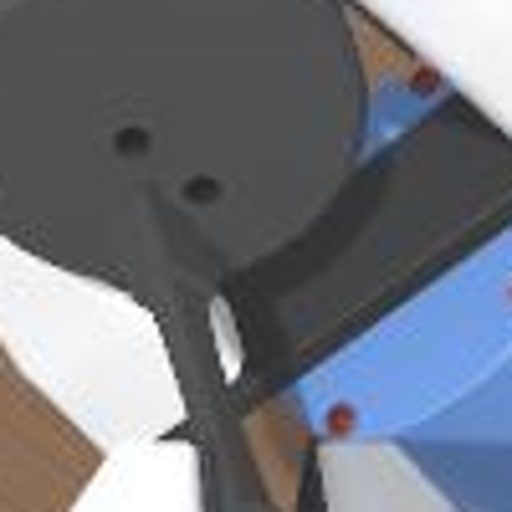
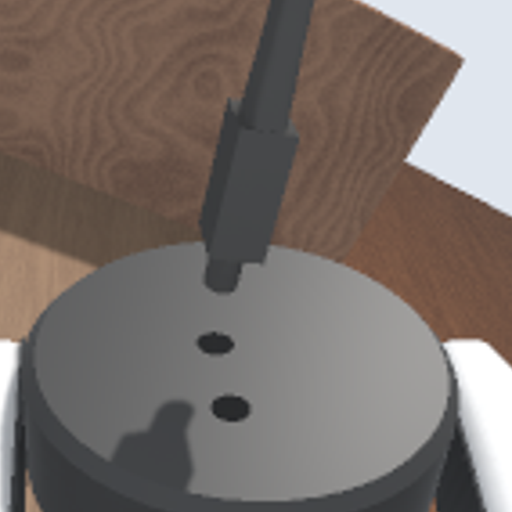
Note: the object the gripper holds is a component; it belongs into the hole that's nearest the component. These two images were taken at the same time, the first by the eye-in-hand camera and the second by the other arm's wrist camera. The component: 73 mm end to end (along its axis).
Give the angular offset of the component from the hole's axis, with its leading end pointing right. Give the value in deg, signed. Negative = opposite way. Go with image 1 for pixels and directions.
-7
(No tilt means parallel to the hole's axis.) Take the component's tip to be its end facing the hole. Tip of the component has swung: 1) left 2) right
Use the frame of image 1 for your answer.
1
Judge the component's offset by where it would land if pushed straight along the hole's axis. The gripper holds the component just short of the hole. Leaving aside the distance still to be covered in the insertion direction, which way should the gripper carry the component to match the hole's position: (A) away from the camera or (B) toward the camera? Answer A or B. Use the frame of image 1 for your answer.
B
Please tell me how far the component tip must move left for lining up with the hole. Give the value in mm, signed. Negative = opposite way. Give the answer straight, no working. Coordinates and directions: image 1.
+1
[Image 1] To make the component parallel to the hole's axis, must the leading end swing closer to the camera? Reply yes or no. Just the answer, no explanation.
yes
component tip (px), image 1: (142, 194)
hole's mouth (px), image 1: (132, 142)
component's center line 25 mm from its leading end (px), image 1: (183, 321)
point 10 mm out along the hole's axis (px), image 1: (135, 191)
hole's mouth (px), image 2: (215, 343)
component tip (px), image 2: (219, 284)
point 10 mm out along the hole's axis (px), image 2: (221, 271)
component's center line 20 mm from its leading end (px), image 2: (261, 122)
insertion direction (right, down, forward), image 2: [0.01, 0.79, 0.61]
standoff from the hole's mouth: 9 mm
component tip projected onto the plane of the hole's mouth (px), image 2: (214, 350)
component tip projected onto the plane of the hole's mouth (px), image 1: (138, 149)
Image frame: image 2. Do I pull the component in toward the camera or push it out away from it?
Push it out away from the camera, 1 mm.
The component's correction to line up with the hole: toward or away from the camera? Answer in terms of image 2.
Away
